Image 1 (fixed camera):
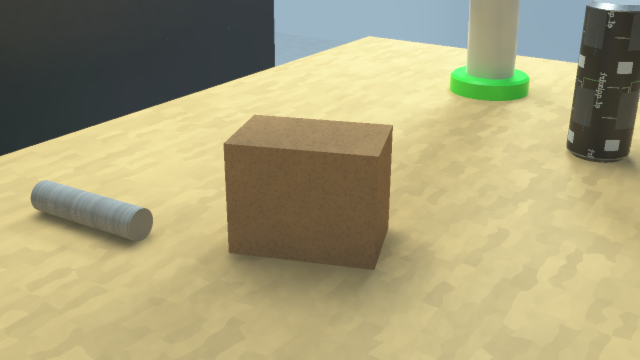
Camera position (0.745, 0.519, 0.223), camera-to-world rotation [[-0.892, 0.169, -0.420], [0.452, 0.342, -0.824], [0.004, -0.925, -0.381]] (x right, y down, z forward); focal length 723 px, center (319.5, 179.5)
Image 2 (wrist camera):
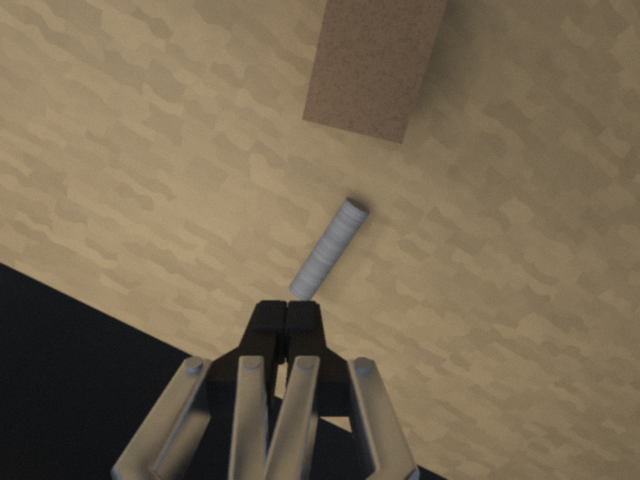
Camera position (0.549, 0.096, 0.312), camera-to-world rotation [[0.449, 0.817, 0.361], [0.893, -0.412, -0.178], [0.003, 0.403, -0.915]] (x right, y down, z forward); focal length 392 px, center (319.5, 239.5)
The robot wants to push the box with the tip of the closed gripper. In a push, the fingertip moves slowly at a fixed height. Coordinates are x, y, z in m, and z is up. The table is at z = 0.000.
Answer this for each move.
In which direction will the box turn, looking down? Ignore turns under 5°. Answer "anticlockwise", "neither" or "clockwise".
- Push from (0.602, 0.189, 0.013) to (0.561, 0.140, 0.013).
neither
